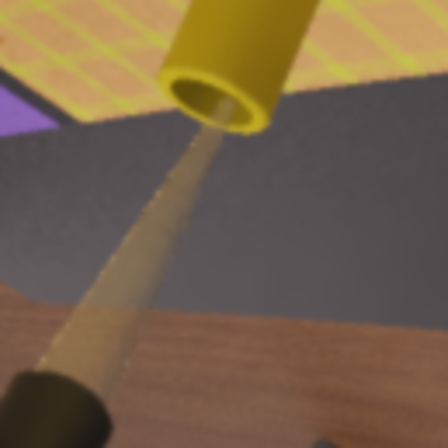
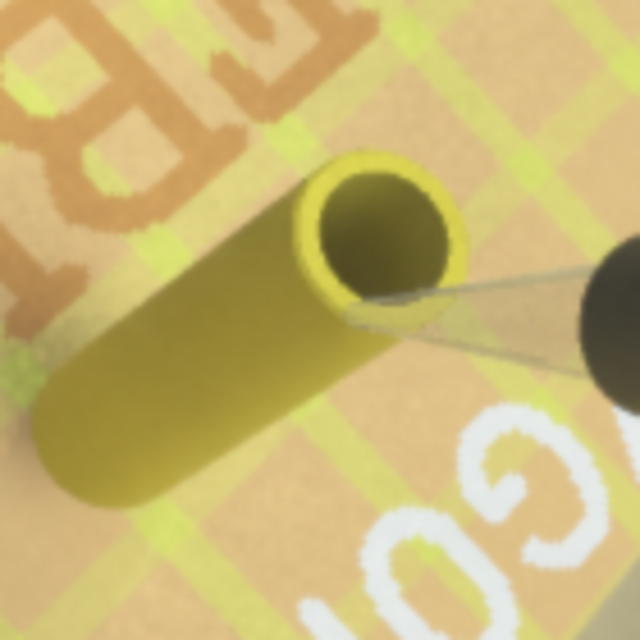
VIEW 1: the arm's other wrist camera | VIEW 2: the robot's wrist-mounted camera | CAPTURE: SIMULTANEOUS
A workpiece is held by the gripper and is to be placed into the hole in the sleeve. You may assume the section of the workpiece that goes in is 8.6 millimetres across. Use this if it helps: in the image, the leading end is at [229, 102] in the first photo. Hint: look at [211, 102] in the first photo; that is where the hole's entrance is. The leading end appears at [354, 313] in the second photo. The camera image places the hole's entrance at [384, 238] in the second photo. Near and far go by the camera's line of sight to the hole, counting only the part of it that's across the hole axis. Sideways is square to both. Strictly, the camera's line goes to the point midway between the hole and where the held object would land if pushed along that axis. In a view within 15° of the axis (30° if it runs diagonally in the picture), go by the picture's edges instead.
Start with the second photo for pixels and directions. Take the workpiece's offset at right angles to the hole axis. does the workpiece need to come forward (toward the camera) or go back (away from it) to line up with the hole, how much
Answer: back, 7.1 mm
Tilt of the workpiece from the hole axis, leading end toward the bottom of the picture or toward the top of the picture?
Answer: Up
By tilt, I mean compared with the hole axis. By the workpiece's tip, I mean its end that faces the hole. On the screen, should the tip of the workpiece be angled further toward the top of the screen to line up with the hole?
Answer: No
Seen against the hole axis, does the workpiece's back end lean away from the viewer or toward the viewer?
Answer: Toward
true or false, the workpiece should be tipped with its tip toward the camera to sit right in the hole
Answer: true
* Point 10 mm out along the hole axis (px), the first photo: [179, 174]
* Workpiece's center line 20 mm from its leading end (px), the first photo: [161, 227]
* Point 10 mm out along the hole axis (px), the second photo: [446, 194]
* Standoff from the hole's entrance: 2.2 mm
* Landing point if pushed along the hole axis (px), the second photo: [340, 322]
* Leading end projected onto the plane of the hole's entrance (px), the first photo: [236, 86]
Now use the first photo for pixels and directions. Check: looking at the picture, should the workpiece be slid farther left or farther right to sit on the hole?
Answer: Farther left
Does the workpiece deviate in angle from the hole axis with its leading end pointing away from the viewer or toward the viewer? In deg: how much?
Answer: Away, 18°
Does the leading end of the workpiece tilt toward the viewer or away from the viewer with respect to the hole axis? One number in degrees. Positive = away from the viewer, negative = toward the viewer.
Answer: 18
